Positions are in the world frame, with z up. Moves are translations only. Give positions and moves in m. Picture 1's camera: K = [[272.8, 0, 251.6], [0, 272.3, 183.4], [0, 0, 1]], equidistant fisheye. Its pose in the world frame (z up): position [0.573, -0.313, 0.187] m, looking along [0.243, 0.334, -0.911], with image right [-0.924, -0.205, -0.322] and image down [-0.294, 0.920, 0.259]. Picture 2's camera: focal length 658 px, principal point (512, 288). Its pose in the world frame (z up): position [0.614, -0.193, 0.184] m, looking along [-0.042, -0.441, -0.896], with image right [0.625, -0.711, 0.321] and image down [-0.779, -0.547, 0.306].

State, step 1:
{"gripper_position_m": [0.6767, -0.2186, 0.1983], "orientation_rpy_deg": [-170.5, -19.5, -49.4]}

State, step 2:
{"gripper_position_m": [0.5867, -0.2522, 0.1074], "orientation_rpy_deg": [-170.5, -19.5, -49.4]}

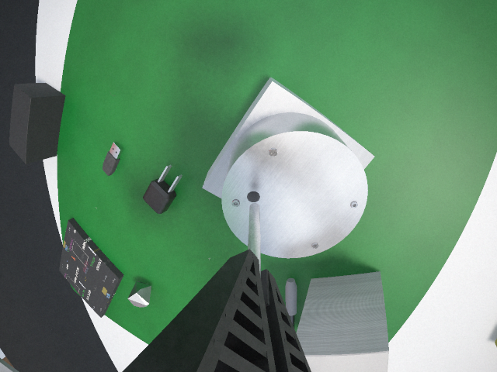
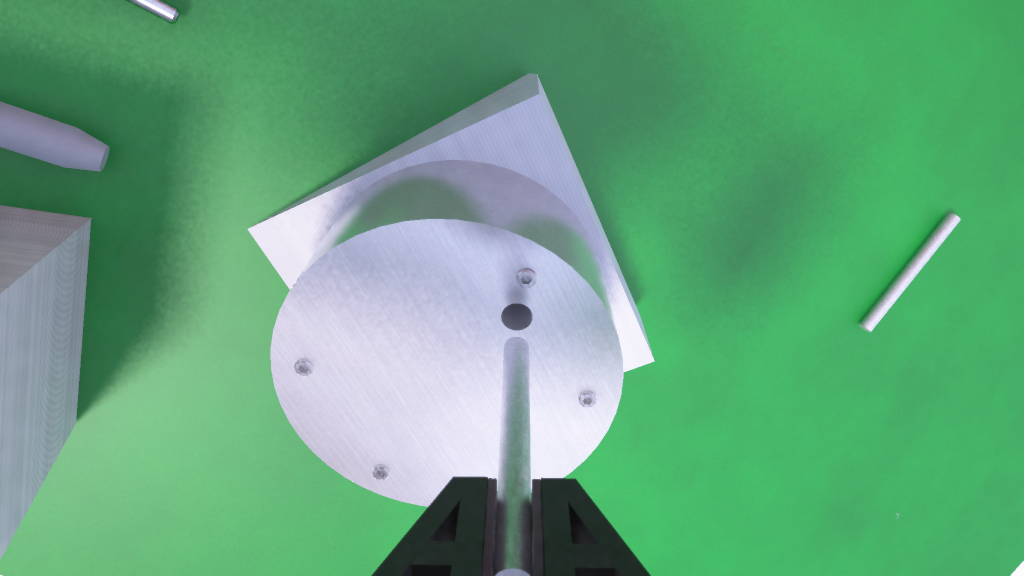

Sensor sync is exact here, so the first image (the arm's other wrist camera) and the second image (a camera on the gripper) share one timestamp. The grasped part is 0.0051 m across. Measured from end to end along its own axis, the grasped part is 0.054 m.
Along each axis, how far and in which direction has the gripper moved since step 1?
[-0.0900, -0.0336, -0.0909]
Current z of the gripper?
0.1074 m
